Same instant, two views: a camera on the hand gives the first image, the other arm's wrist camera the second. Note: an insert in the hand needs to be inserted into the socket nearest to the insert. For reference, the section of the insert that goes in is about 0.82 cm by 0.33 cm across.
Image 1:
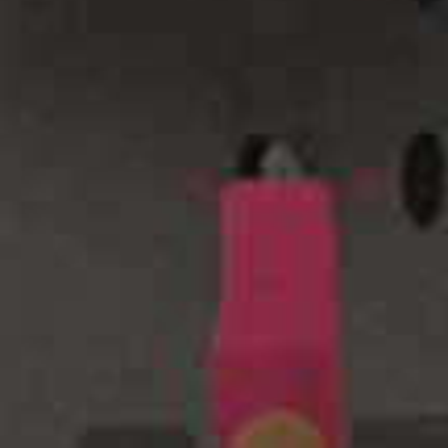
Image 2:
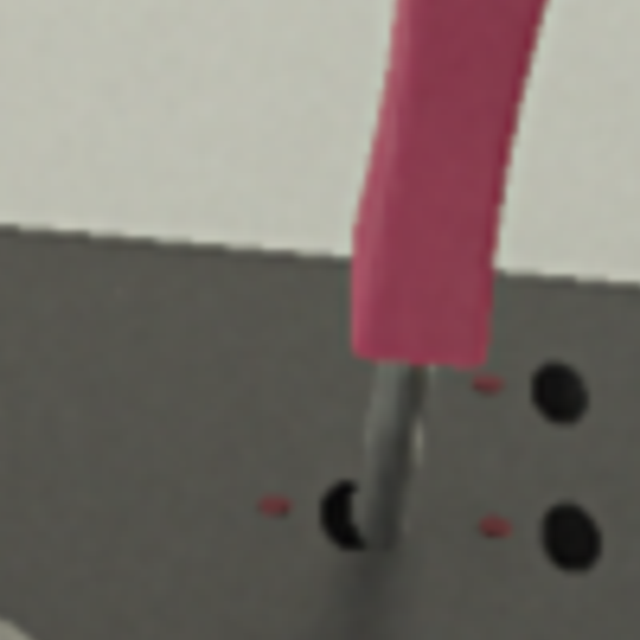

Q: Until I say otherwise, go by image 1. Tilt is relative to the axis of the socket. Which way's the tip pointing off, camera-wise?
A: Toward the camera.

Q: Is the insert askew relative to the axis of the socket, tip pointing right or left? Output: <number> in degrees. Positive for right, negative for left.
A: 1

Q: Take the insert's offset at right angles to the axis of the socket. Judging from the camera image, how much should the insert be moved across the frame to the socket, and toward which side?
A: 2 mm toward the left

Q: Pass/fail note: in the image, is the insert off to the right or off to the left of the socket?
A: Off to the right
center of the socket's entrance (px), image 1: (257, 183)
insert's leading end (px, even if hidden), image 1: (280, 188)
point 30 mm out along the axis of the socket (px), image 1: (256, 346)
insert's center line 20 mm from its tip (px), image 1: (279, 305)
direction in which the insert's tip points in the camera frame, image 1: [-0.05, -0.54, 0.84]
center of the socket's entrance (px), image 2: (349, 515)
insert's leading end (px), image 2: (380, 516)
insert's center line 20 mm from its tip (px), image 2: (427, 232)
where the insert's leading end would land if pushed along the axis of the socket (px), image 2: (379, 521)
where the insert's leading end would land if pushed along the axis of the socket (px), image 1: (280, 187)

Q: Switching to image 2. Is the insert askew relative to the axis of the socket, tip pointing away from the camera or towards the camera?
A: away
